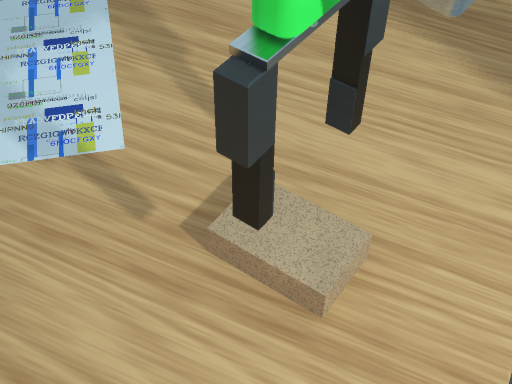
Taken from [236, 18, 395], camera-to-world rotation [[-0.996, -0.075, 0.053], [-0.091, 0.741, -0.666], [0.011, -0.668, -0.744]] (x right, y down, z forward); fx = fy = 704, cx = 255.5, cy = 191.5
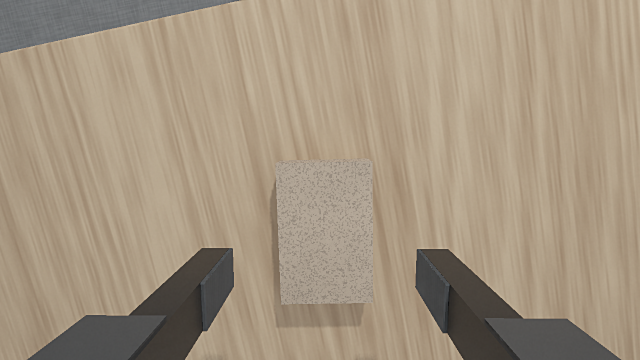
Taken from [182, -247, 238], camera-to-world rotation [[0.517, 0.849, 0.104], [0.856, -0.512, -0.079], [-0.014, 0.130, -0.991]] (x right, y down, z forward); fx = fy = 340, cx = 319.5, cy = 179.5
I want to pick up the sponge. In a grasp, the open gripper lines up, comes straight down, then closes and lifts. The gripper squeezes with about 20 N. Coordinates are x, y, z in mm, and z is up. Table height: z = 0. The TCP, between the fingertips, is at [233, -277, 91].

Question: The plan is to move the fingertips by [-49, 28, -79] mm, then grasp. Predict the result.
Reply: The fingers miss it, and close on air.

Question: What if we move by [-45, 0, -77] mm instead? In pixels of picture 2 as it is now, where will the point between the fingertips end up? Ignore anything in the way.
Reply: [289, 166]

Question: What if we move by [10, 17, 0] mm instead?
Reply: [367, 268]

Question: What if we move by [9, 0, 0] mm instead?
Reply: [334, 284]

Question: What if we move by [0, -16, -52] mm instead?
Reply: [302, 247]

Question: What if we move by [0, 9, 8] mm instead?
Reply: [341, 265]

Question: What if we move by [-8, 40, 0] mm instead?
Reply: [393, 207]

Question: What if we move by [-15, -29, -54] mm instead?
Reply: [270, 237]
